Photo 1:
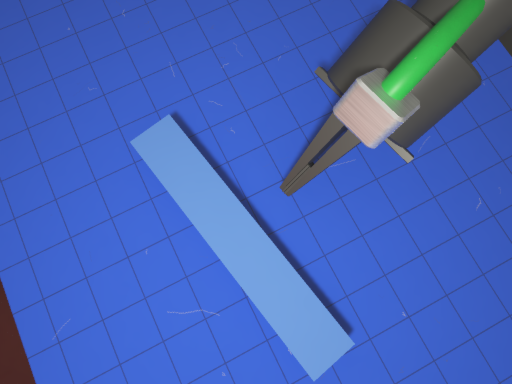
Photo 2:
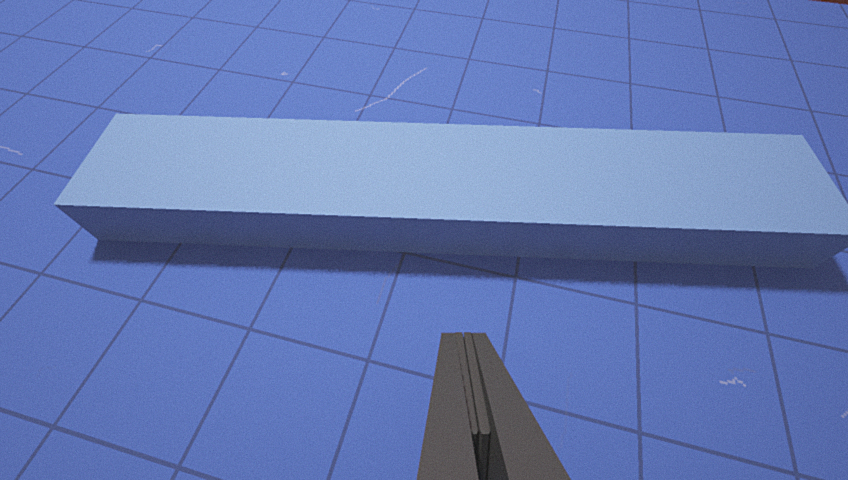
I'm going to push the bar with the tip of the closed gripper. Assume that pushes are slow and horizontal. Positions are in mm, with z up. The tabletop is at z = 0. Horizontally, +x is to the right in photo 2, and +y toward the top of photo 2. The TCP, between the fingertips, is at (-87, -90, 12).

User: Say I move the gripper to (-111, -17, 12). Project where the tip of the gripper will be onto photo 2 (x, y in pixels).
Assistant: (387, 155)

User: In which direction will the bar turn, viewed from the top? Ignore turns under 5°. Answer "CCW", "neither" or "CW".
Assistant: CW

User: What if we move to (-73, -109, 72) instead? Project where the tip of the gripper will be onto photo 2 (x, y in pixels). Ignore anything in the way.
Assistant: (629, 361)
